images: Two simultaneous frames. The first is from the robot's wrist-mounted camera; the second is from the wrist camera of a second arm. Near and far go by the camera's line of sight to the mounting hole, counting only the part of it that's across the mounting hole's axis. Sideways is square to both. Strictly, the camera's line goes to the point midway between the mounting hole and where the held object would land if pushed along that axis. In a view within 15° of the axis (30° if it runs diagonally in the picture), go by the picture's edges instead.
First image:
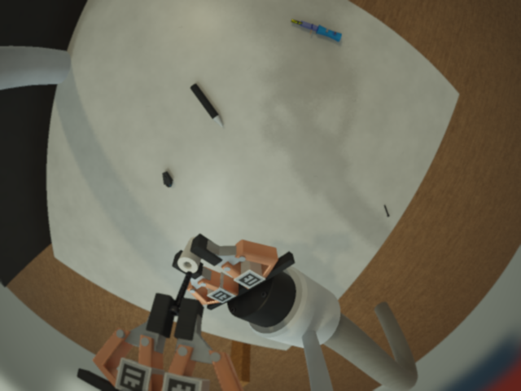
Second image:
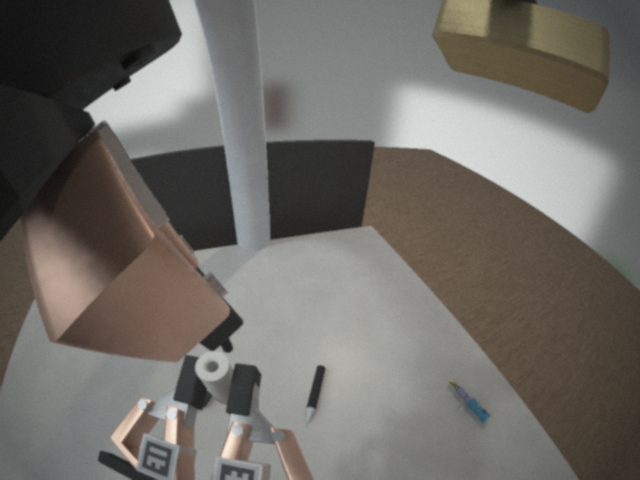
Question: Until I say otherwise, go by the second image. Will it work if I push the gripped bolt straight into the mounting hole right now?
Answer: Not yet. Shift the gripped bolt 8.5 mm left and 6.7 mm away from the camera. Then slide it straight in.
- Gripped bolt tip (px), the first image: (189, 272)
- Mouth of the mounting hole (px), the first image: (187, 265)
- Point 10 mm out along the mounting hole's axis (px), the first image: (182, 275)
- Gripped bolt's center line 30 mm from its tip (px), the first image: (174, 312)
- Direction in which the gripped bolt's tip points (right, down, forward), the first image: [0.04, -0.41, 0.91]
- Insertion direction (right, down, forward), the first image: [0.05, -0.42, 0.91]
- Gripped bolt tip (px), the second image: (228, 348)
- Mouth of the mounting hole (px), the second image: (211, 365)
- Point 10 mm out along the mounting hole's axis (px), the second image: (203, 351)
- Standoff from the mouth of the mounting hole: 14.1 mm
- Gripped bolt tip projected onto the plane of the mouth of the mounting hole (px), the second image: (237, 368)
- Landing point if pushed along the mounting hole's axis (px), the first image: (196, 257)
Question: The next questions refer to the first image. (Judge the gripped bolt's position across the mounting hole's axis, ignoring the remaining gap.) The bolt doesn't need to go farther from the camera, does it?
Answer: Yes, it does.
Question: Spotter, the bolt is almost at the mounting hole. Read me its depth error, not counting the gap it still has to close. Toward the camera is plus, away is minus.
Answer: +10.3 mm
